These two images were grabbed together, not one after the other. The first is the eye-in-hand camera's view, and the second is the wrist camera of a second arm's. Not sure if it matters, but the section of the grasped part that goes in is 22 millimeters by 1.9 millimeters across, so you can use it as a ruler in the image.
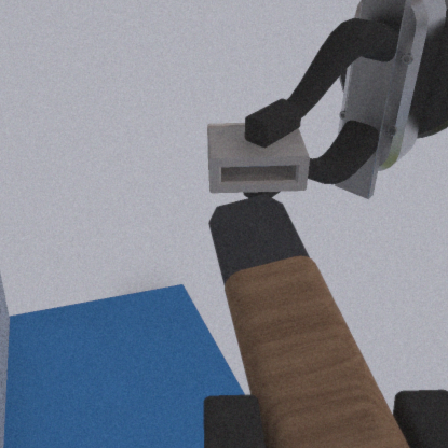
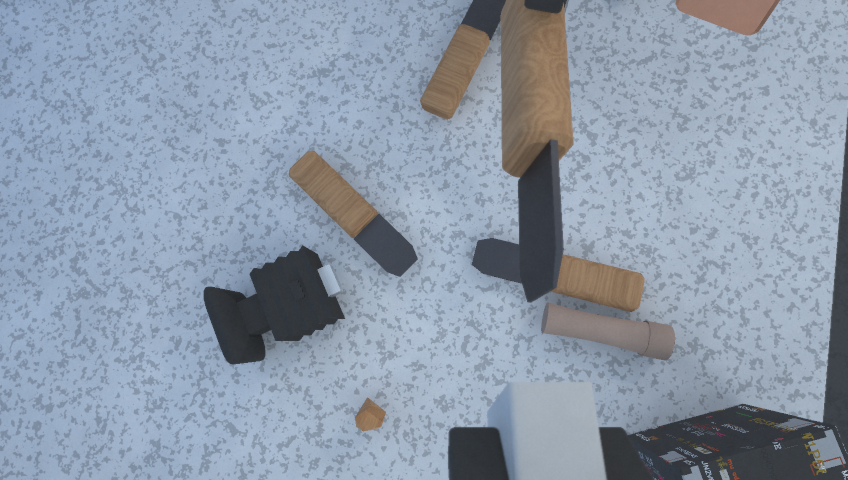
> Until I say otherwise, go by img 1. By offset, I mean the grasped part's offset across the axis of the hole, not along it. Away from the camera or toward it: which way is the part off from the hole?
toward
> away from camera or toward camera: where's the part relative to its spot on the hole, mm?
toward camera, 7.8 mm
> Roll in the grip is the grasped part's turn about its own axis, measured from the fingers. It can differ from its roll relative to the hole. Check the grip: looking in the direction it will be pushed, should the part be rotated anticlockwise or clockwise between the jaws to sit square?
It should be rotated clockwise between the jaws.
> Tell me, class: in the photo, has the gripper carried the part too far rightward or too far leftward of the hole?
It has carried it too far leftward.
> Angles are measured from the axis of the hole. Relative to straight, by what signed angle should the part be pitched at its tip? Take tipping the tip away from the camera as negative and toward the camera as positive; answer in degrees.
+2°
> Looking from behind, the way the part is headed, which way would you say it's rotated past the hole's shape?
Counterclockwise.
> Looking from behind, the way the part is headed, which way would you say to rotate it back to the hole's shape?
Clockwise.
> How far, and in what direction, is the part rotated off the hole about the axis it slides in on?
11 degrees counterclockwise
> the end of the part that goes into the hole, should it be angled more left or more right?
right
